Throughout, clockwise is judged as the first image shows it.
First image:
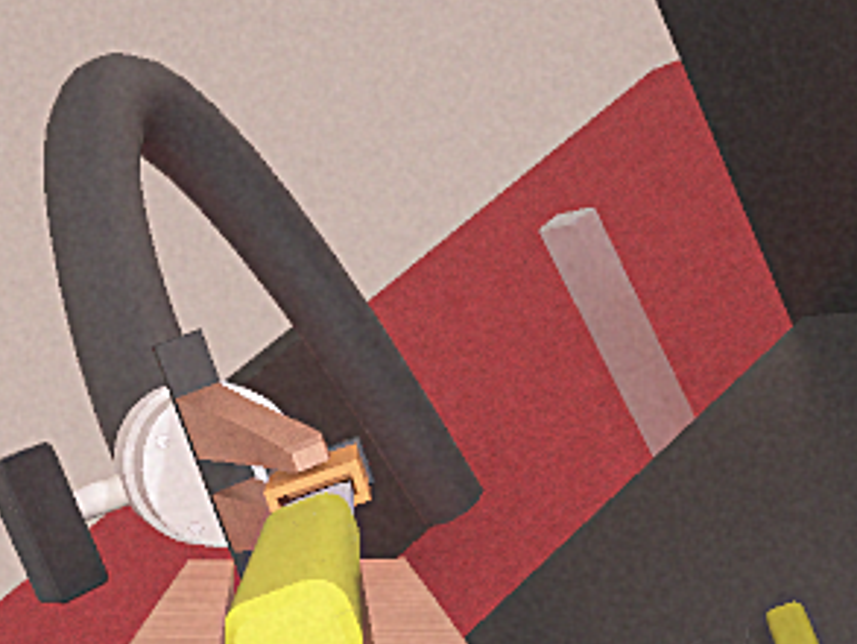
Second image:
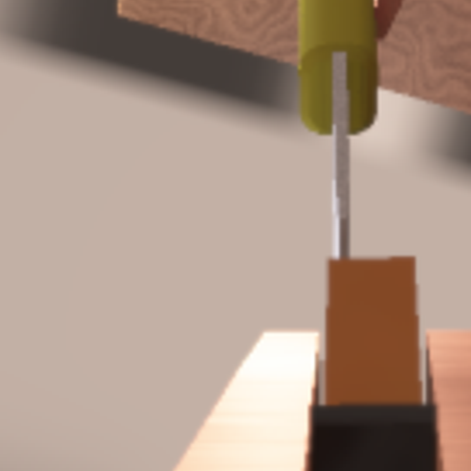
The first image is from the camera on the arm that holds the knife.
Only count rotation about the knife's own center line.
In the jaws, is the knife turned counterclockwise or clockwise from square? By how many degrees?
counterclockwise, 21°
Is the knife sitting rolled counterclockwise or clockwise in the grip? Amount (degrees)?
counterclockwise, 21°
